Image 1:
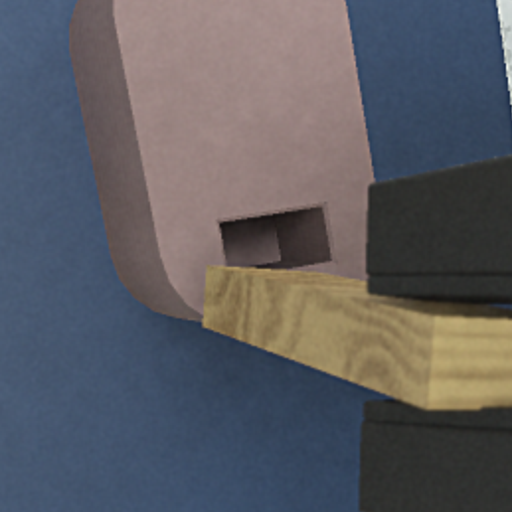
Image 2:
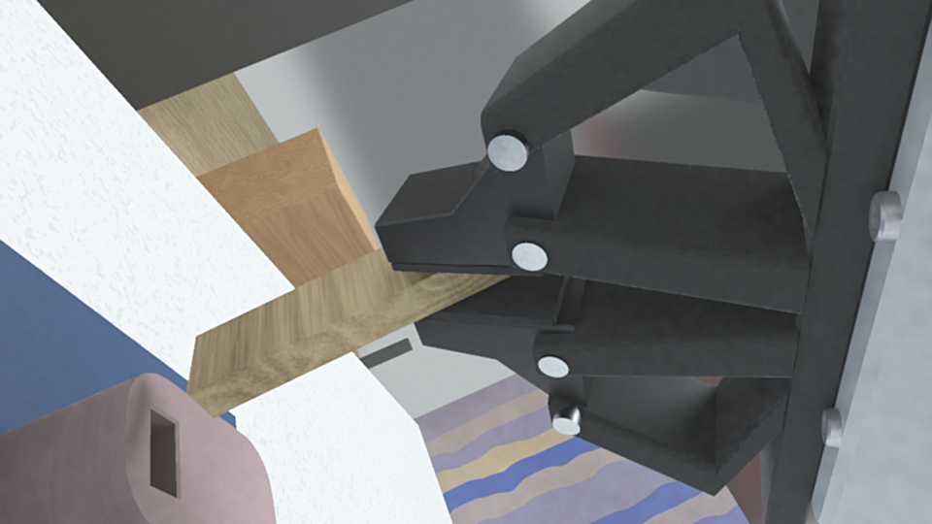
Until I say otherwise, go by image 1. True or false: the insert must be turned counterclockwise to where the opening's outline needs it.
True
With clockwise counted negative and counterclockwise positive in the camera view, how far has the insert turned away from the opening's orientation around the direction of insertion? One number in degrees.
-13°
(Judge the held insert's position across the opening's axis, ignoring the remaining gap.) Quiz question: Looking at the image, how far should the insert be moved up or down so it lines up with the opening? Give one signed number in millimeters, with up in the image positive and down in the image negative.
+6.8 mm
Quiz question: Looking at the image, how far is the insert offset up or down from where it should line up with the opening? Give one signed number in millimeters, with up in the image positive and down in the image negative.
-6.8 mm
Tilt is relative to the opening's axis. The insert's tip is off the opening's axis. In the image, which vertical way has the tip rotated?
Up
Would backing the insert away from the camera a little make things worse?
No
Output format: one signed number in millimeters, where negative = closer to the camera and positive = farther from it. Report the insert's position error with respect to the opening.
-5.7
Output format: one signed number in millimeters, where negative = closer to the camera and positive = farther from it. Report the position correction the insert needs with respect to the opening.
5.7
